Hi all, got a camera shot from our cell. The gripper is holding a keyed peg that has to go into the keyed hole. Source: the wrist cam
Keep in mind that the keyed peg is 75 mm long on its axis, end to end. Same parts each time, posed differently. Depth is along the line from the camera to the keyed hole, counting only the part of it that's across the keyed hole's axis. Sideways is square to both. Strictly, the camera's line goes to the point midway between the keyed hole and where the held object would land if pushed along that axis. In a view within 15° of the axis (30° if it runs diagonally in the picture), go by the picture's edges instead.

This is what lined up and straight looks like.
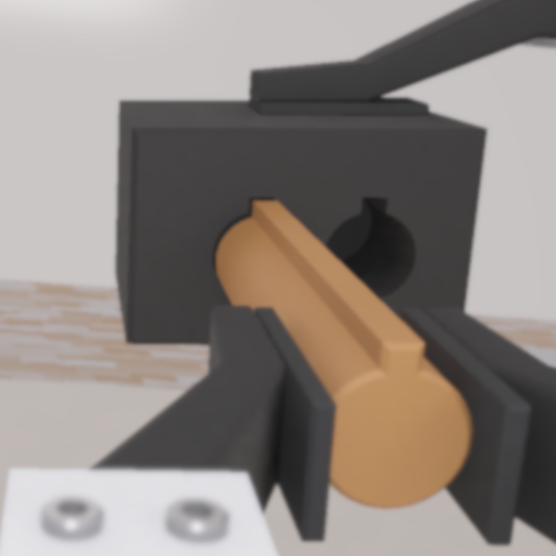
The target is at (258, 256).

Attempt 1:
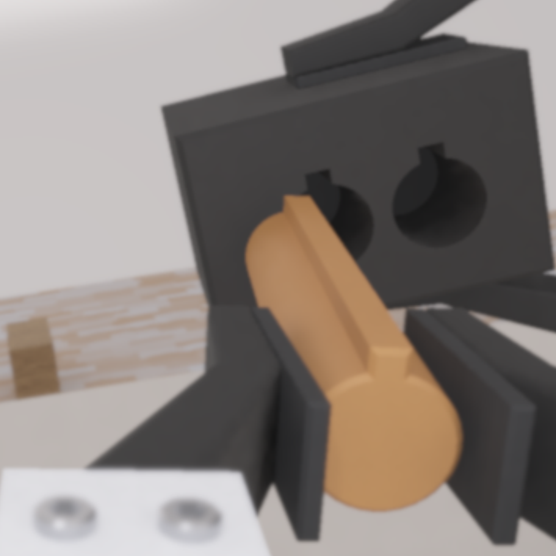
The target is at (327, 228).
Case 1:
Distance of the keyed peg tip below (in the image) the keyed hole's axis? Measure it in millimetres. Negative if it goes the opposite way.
+3

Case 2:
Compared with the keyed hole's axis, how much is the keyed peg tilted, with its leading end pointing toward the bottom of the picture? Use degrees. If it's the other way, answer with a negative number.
-1

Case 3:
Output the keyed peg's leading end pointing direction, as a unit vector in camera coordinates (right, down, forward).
[0.12, -0.29, 0.95]

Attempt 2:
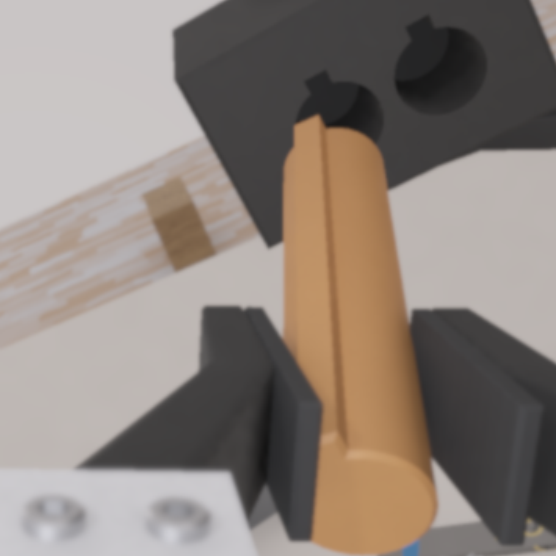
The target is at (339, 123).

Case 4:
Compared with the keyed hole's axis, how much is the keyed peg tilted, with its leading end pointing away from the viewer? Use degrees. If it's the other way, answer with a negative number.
-6

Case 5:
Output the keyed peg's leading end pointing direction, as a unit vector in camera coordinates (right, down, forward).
[0.20, -0.57, 0.80]
